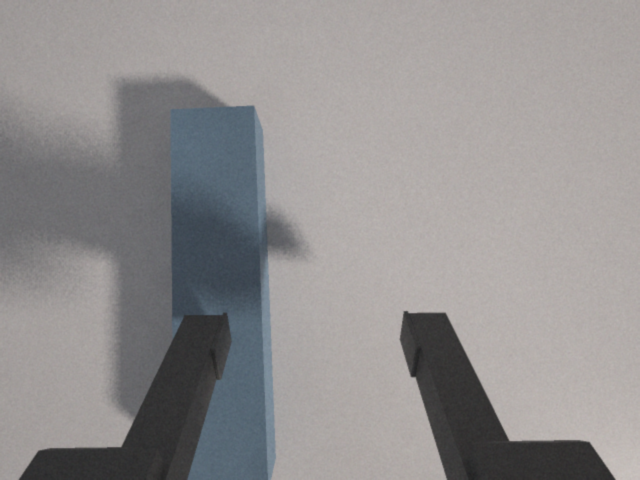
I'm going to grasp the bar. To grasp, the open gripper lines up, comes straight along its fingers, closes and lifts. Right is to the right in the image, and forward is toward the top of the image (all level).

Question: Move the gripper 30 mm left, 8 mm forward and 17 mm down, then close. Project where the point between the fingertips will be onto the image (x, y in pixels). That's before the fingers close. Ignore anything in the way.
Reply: [228, 296]

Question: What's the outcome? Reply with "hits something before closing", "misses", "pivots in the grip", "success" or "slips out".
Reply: success

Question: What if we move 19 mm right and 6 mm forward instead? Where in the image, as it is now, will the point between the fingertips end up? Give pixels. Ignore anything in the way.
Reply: [379, 305]

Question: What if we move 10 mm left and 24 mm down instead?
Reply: [288, 317]
